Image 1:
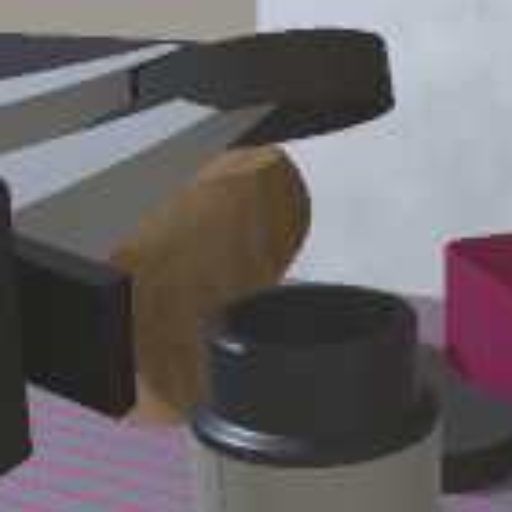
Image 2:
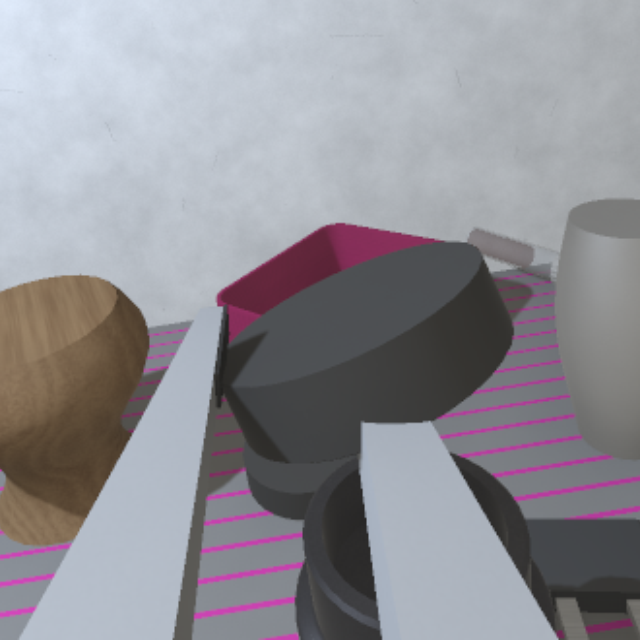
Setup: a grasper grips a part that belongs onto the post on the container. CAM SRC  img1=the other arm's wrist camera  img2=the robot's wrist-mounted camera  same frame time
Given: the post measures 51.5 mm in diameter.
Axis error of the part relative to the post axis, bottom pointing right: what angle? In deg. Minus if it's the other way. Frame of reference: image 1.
6
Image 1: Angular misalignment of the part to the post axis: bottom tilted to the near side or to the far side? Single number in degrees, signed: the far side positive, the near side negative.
-21
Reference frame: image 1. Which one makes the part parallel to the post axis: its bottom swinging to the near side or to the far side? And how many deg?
far side, 21°
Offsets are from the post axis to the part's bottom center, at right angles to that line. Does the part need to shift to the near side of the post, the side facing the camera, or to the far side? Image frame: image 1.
far
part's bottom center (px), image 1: [270, 125]
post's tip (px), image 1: [309, 315]
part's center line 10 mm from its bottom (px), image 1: [264, 82]
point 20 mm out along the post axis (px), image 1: [306, 234]
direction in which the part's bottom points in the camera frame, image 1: [0.16, 0.99, -0.05]
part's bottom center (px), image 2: [374, 371]
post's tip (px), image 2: [411, 522]
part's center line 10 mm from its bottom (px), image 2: [353, 326]
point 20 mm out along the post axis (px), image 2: [404, 453]
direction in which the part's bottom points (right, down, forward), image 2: [0.43, 0.90, 0.05]
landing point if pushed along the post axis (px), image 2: [395, 547]
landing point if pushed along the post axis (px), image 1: [278, 319]
